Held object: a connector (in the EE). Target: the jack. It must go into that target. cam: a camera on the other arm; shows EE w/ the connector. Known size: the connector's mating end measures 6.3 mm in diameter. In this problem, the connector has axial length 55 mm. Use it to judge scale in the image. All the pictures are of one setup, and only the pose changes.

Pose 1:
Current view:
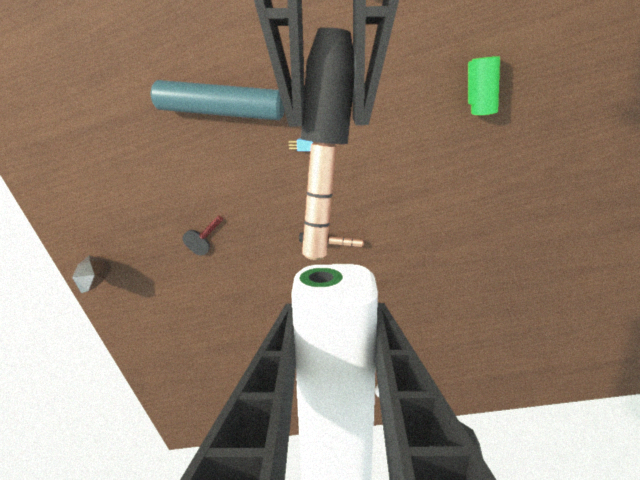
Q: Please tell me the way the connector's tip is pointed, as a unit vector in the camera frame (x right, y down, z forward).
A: [-0.09, 0.95, 0.29]

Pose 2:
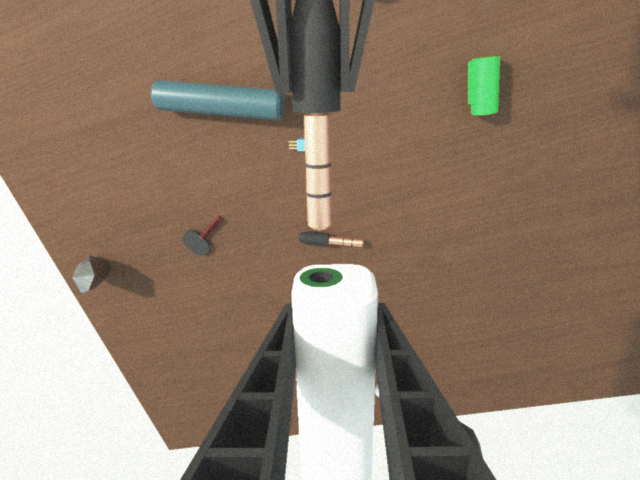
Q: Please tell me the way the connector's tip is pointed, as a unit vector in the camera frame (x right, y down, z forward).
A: [0.02, 0.93, 0.37]

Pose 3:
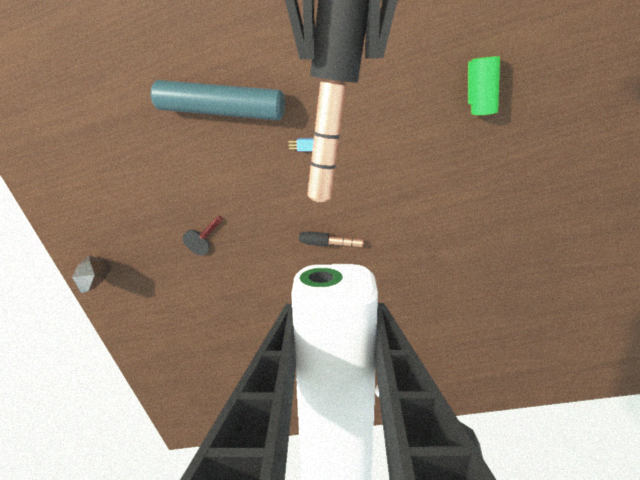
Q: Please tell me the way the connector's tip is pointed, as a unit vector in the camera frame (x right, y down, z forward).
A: [-0.13, 0.92, 0.38]

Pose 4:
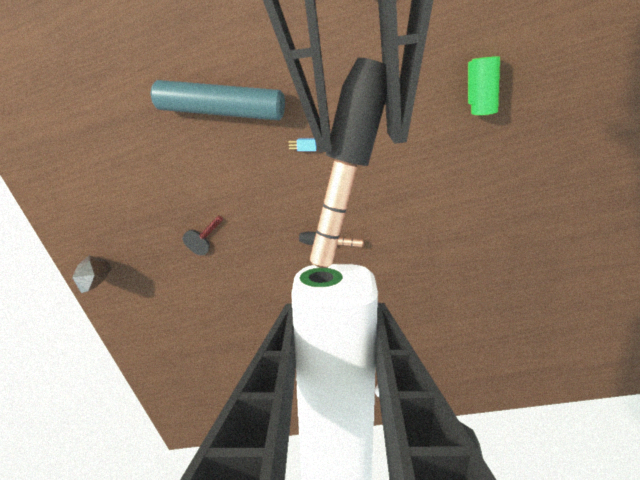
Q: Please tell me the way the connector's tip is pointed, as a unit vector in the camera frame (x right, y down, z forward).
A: [-0.24, 0.93, 0.28]

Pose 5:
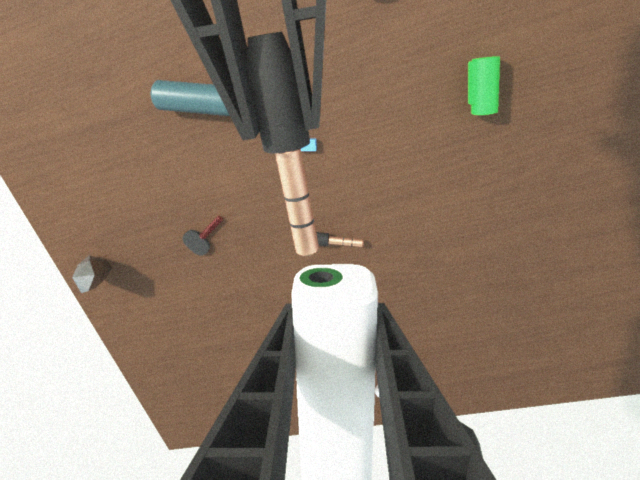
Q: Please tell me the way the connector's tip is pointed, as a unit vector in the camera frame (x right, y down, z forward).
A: [0.15, 0.87, 0.47]

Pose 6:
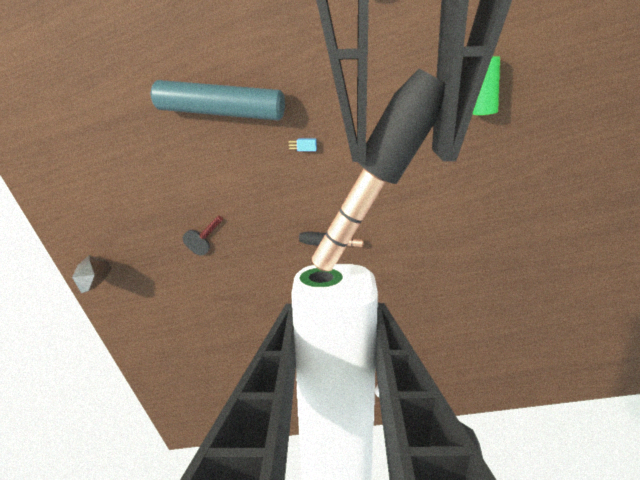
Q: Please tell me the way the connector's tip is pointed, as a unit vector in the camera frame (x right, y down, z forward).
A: [-0.47, 0.80, 0.38]

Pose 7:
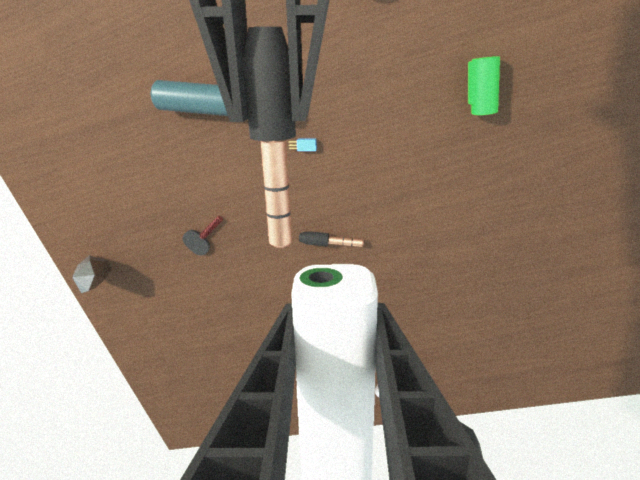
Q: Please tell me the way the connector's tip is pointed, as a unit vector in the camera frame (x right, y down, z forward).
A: [0.02, 0.91, 0.42]

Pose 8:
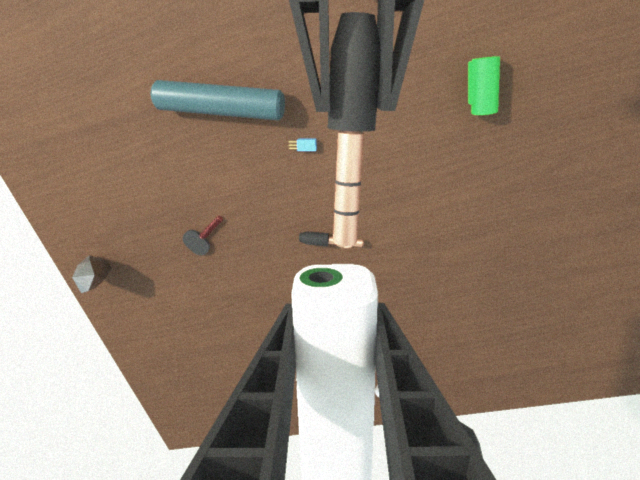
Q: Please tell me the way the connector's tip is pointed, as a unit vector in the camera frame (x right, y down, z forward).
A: [-0.04, 0.94, 0.34]
